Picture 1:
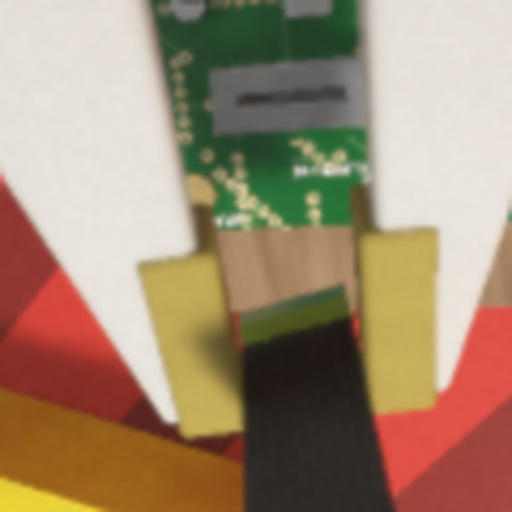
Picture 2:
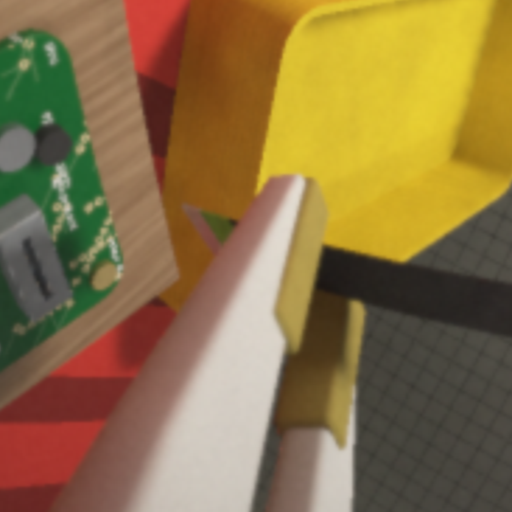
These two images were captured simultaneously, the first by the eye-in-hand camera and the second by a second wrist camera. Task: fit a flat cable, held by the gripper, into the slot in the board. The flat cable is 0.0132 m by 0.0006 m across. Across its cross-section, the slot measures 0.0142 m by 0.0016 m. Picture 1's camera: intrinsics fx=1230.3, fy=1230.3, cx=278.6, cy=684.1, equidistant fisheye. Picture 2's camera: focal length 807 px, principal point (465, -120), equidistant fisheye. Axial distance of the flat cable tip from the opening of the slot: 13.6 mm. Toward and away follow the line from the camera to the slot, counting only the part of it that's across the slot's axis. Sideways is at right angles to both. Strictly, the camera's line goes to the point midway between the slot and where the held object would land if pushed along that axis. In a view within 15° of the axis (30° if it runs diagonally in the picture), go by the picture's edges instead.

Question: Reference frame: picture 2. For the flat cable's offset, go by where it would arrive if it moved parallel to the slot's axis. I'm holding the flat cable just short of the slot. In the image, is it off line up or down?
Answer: up
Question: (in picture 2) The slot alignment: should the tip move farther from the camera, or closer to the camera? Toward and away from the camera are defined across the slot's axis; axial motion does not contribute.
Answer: Closer
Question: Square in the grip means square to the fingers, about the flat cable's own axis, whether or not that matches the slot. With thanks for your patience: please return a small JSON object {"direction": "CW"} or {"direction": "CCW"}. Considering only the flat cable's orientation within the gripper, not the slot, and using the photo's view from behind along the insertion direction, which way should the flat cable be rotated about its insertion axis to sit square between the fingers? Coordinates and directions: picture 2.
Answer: {"direction": "CW"}
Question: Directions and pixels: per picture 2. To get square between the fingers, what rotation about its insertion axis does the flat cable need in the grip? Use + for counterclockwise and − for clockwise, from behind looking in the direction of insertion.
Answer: -10°
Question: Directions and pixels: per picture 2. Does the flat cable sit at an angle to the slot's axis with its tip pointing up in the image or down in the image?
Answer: Down
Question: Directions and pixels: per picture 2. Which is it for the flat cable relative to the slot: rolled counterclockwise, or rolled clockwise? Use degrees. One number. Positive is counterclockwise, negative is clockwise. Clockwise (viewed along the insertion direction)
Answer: 10
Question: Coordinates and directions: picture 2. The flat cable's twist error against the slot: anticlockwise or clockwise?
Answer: The twist error is anticlockwise.
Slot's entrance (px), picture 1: (290, 97)
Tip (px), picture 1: (292, 299)
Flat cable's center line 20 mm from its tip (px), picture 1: (300, 367)
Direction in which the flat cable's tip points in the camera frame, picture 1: [-0.03, -0.63, 0.77]
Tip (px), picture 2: (201, 232)
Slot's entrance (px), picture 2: (37, 270)
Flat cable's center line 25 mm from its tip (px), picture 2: (327, 270)
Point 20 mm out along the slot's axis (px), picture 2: (115, 348)
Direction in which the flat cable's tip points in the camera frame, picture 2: [-0.89, 0.04, 0.46]
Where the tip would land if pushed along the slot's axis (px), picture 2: (146, 190)
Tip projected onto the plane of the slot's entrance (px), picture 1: (319, 273)
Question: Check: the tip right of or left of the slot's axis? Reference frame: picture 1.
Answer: Right
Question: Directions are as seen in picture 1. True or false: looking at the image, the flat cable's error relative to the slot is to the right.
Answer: True
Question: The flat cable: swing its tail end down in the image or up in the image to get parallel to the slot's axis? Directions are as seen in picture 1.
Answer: Up
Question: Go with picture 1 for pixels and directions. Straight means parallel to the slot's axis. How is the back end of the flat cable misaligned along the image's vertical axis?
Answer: Tilted down
